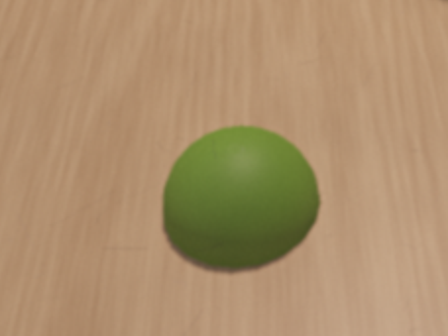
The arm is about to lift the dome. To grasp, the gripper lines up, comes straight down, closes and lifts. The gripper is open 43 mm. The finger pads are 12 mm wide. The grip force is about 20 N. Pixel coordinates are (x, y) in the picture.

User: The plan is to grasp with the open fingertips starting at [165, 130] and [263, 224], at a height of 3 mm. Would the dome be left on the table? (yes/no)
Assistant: yes
